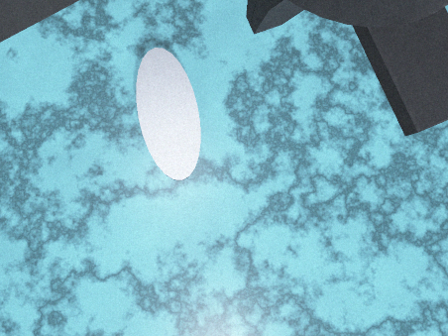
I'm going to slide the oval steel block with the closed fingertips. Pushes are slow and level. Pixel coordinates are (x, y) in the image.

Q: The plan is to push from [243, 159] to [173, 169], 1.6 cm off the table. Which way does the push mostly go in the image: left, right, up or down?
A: left

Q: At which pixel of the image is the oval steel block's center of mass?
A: [168, 115]

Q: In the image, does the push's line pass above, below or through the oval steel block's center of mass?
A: Below it

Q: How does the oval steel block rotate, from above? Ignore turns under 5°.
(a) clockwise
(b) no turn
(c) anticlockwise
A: a
